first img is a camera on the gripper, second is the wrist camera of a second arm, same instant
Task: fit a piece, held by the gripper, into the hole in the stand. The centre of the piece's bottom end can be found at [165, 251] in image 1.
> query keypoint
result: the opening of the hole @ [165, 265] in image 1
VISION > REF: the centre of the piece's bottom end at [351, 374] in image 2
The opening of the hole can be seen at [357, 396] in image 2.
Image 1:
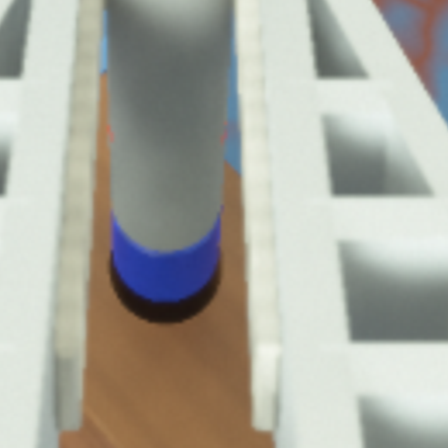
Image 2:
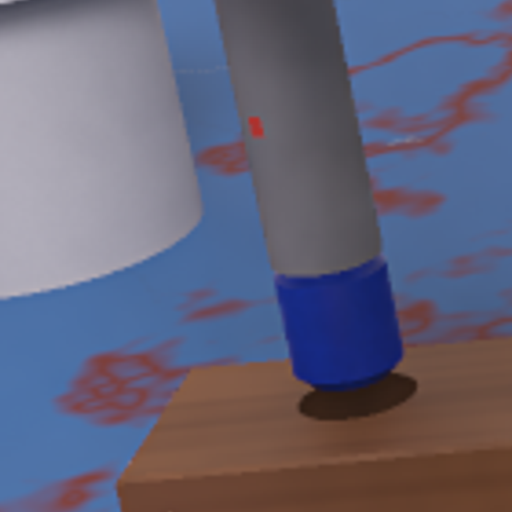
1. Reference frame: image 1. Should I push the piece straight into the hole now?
Yes. It's lined up and straight, so guide it straight in.
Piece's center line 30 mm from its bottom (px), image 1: [168, 52]
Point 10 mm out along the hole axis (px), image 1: [166, 206]
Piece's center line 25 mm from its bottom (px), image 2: [285, 54]
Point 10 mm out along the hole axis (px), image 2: [331, 271]
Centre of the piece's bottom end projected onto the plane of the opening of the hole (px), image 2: [355, 395]
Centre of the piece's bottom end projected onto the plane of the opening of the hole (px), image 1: [165, 261]
